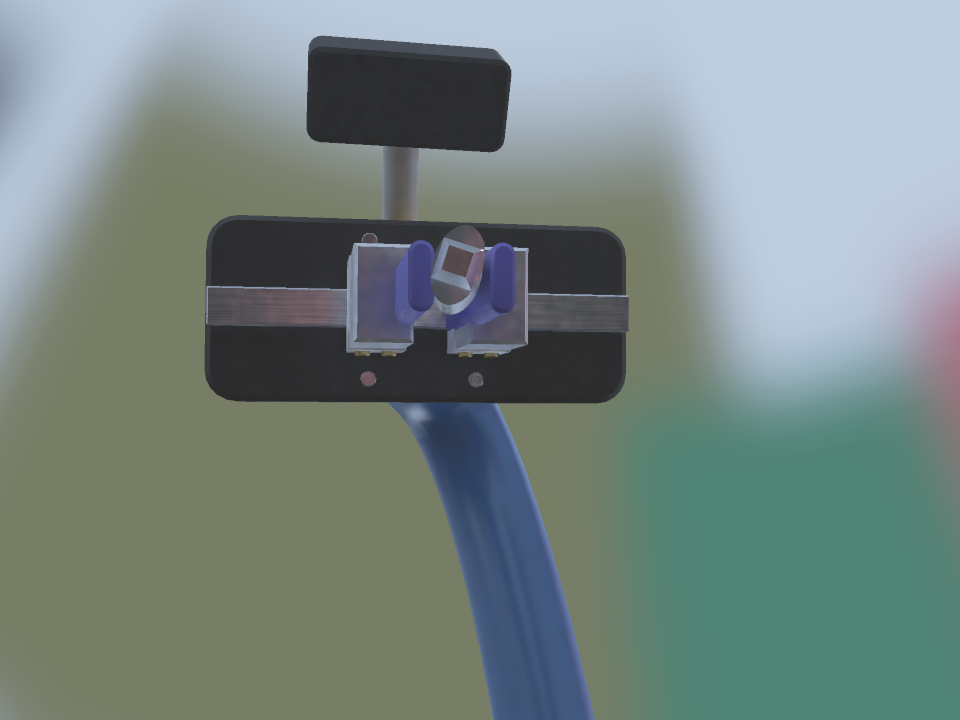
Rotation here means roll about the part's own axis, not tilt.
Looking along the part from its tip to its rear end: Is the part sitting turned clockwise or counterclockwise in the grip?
clockwise
